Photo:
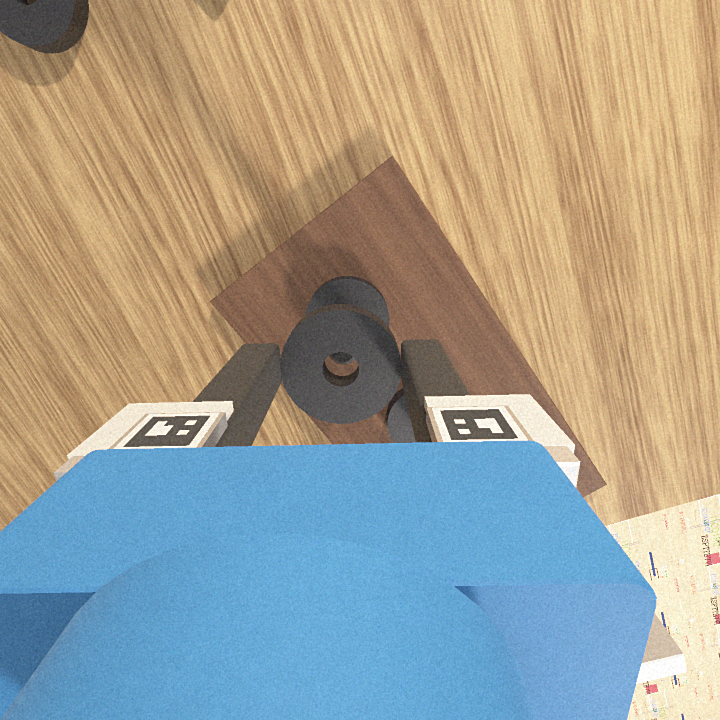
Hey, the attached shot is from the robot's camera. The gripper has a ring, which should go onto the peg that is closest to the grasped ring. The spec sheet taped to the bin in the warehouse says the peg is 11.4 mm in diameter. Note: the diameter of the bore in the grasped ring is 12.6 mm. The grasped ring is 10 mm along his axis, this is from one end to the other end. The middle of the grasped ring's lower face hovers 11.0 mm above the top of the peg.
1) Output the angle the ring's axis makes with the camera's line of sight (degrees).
19
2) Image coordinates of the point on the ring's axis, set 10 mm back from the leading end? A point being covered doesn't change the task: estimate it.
(340, 369)
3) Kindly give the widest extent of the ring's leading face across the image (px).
114
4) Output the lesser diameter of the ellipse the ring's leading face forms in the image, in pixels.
107
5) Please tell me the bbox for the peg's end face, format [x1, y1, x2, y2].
[331, 341, 353, 362]
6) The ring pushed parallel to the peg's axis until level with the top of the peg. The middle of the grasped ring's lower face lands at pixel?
(343, 350)
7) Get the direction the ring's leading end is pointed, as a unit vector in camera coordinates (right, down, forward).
[0.01, -0.33, 0.94]
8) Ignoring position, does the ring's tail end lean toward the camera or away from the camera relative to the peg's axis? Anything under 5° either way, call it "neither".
neither
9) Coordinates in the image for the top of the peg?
(342, 352)
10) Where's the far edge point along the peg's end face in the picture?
(341, 362)
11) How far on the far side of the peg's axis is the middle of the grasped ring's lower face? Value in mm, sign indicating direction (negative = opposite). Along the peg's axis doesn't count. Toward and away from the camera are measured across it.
-1
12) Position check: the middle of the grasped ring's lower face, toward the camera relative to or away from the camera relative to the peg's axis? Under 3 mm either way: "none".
none
